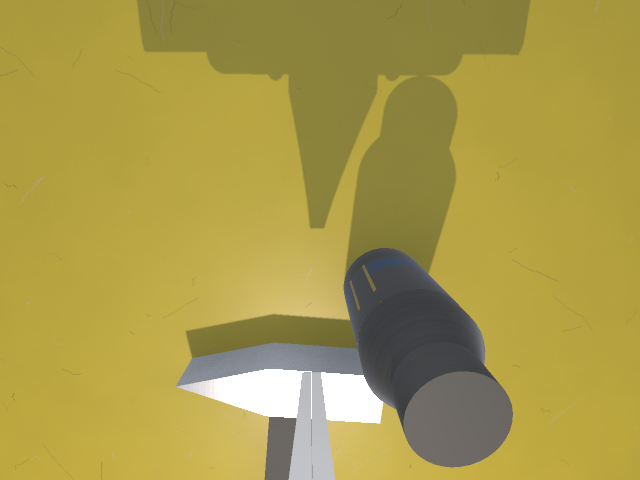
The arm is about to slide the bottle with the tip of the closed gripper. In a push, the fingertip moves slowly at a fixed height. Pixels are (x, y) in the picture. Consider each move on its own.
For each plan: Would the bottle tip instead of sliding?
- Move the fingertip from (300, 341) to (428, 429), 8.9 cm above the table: Yes.
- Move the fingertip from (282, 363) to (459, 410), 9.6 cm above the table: Yes.
